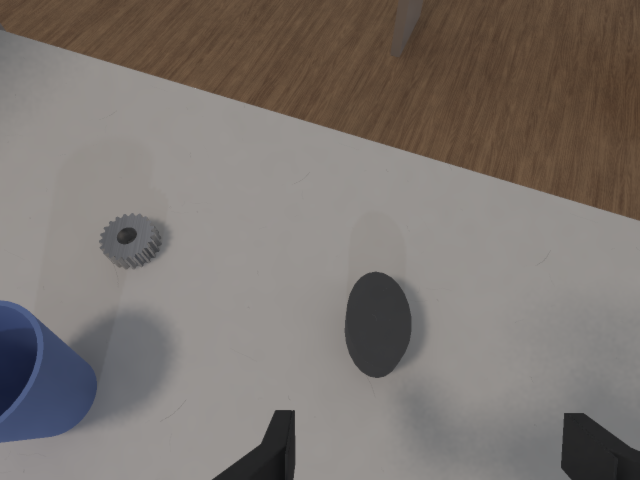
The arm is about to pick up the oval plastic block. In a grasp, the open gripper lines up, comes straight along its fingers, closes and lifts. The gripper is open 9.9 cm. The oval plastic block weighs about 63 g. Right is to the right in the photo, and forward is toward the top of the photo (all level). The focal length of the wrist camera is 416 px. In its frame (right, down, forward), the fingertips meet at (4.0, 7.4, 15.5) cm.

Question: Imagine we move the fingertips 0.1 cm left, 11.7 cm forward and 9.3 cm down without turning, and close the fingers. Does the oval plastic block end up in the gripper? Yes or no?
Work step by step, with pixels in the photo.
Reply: Open fingertips: (307, 264) and (448, 265)
Their height above the table: 3.3 cm
Way in: clear.
The fingers overlap it by 0.6 cm from their tips.
They meet a corner or a slope.
That's too steep for friction to hold.
Answer: No
